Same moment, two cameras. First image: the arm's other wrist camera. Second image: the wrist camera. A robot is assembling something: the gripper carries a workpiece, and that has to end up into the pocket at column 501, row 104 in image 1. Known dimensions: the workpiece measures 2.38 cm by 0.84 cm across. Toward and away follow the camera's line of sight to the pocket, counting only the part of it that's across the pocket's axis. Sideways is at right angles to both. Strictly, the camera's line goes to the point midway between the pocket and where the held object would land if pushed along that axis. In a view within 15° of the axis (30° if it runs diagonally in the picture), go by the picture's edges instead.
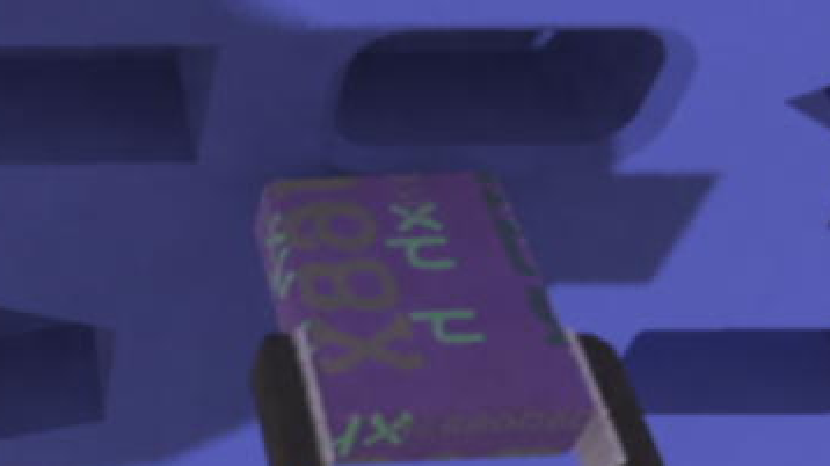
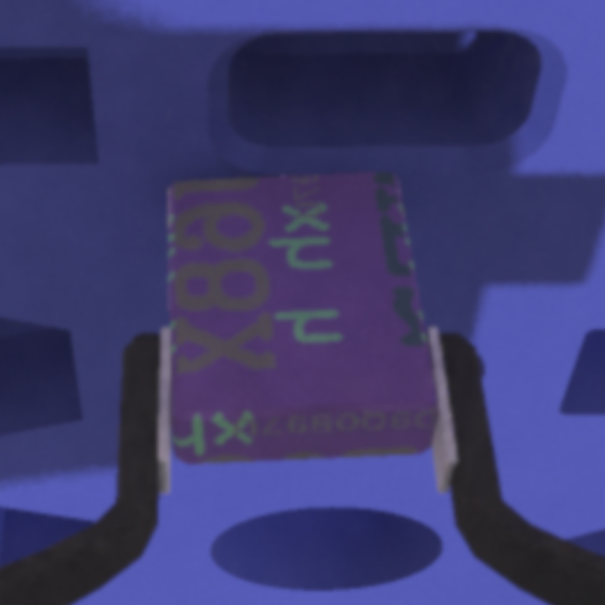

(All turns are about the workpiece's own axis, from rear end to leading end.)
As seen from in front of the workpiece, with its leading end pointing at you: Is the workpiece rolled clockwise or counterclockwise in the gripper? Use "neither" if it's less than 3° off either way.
neither
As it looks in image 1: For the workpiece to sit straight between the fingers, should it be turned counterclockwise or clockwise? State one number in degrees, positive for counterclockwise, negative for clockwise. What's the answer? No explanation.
-2
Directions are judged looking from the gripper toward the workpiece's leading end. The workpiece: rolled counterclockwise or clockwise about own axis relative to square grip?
counterclockwise
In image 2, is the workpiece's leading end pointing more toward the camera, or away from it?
away
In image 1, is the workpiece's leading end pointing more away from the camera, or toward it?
away
